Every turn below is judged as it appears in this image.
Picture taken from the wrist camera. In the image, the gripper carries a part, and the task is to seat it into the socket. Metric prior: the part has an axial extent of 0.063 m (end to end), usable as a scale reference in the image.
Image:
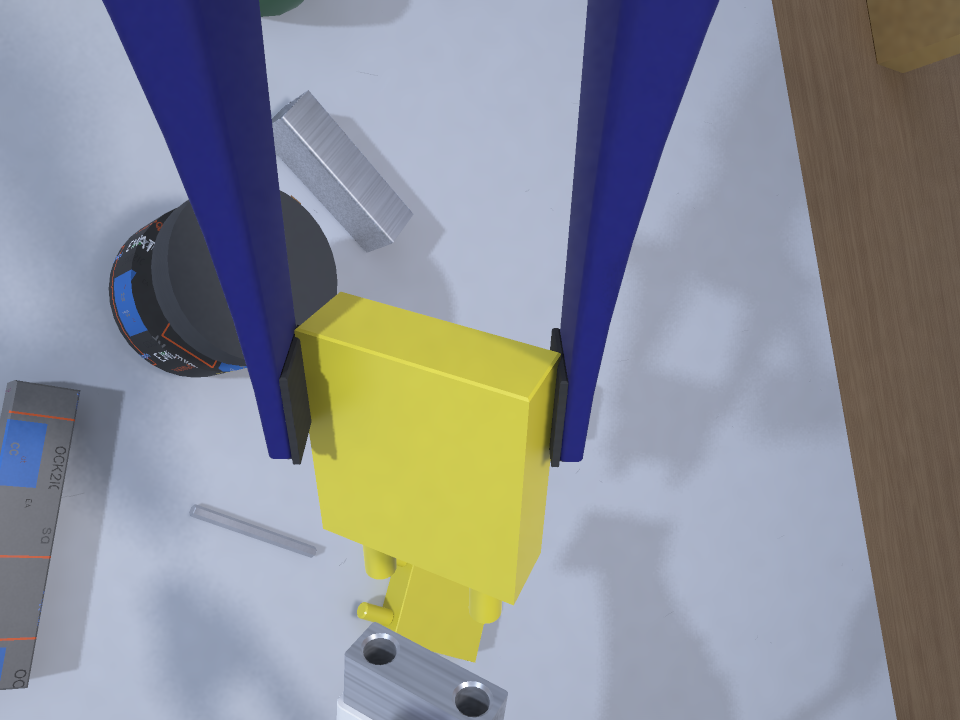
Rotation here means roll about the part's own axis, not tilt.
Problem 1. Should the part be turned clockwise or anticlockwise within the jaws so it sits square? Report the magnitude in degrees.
Anticlockwise, 26 degrees

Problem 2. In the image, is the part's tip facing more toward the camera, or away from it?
Away

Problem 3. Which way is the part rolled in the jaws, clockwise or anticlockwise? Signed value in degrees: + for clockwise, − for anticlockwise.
26
